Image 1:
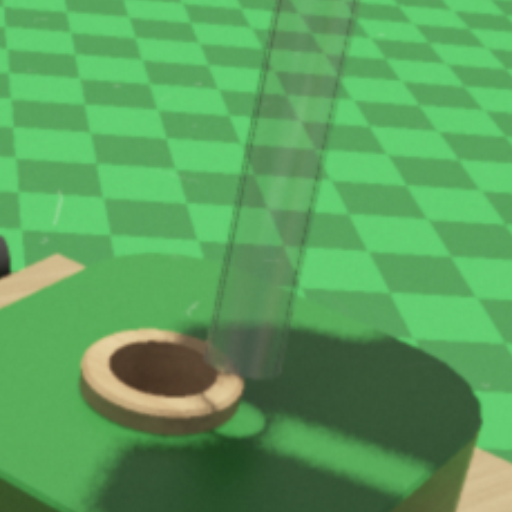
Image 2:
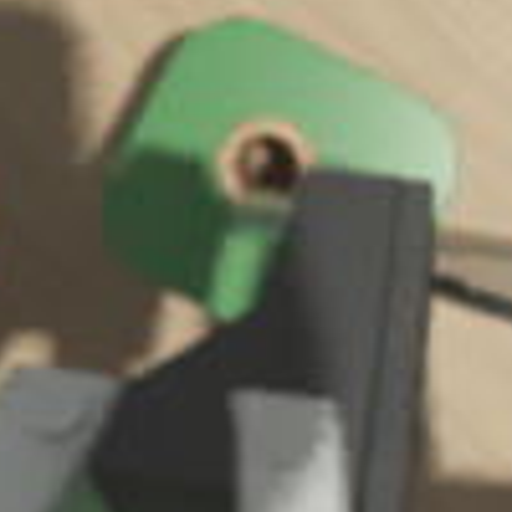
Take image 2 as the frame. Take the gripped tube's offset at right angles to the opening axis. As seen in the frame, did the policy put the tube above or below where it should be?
Below
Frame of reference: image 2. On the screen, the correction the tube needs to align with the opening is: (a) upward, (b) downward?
(a) upward
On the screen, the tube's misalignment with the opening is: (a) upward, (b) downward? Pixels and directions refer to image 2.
(b) downward
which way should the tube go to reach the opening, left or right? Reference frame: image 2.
right
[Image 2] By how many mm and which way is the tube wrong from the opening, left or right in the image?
0.9 mm left
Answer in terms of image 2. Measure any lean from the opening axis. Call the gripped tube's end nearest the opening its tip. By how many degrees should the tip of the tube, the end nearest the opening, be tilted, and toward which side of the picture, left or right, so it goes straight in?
13° to the right
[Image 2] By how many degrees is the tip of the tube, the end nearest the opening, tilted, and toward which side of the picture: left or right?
13° to the left
